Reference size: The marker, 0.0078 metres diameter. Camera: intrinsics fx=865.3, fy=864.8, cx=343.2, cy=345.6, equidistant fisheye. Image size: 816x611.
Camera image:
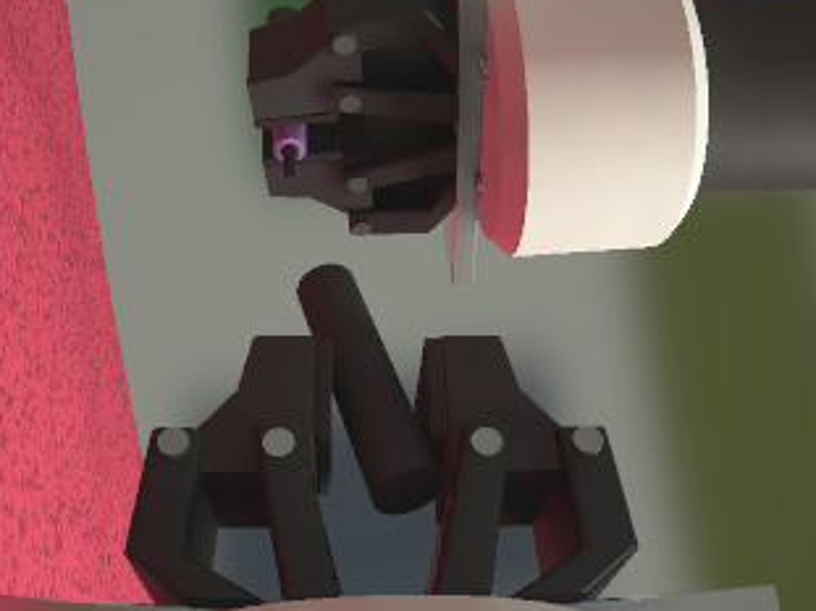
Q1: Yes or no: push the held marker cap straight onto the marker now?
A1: No. Swing the held marker cap's rear end 11° left and 11° farther from the camera, pivoting on its leading end. Move the held marker cap 5 mm left. Then slide it straight on.

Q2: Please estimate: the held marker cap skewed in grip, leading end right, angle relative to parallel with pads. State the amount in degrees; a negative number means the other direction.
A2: -15

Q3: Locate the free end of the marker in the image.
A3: x=291, y=180

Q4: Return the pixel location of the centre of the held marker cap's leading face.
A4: x=325, y=286

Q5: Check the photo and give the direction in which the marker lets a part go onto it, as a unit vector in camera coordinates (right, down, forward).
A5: [-0.07, -0.82, 0.57]

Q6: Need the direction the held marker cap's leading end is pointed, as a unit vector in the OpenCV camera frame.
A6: [-0.27, -0.67, 0.69]

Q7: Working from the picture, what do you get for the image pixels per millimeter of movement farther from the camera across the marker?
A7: 3.4

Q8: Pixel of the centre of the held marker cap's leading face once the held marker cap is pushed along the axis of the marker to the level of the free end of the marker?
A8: x=316, y=179

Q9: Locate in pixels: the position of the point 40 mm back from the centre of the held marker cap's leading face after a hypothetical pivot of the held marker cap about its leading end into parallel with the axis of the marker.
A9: x=341, y=480

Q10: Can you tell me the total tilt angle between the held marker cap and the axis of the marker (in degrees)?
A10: 16°
